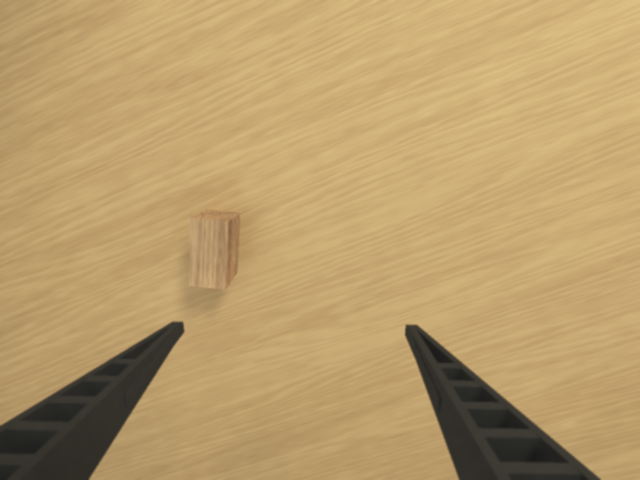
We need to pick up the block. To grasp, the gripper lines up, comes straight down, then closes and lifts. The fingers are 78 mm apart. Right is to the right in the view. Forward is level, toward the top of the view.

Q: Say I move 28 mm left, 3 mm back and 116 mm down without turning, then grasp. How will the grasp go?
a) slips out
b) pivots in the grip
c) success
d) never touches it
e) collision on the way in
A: e

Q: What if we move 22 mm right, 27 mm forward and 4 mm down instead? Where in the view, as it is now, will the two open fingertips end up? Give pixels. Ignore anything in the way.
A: (243, 252) and (471, 254)

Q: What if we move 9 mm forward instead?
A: (181, 303) and (406, 306)

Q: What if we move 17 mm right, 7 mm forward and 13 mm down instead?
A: (240, 292) and (443, 294)

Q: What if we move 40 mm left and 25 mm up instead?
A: (6, 371) and (281, 375)

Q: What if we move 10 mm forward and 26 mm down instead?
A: (206, 273) and (391, 275)

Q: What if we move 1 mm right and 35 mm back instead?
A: (197, 407) and (401, 410)

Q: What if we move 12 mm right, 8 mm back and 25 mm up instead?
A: (193, 397) and (467, 401)
